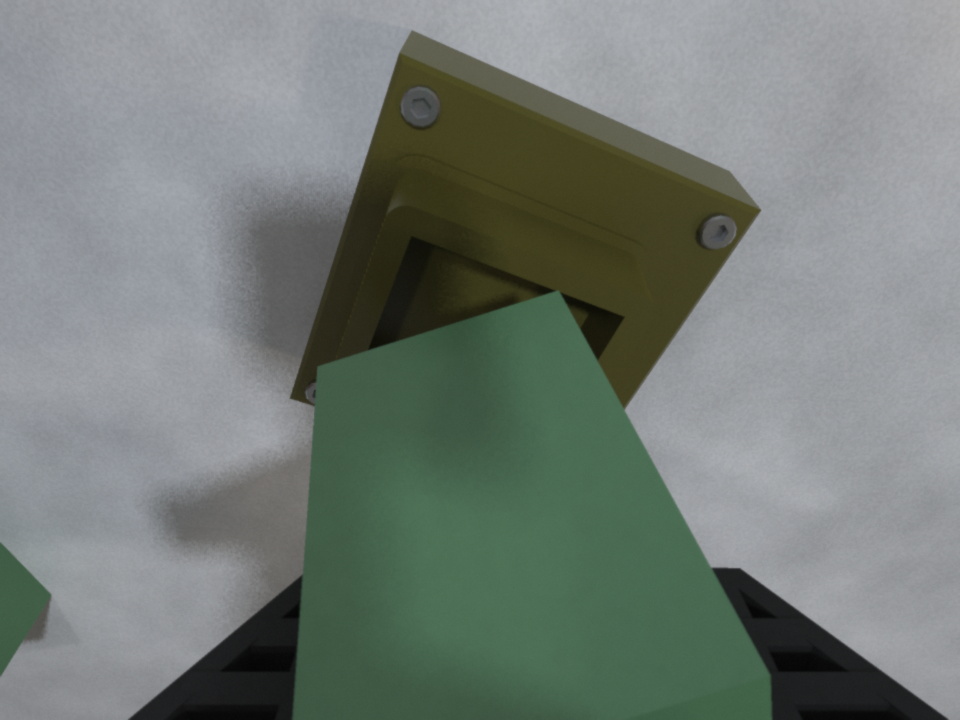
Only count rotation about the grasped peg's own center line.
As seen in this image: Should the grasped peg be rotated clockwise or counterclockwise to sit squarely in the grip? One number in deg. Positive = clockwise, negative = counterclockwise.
15

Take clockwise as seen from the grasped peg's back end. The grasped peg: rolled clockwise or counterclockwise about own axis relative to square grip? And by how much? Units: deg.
counterclockwise, 15°

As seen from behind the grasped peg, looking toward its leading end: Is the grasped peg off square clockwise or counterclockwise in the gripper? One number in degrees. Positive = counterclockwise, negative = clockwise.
15
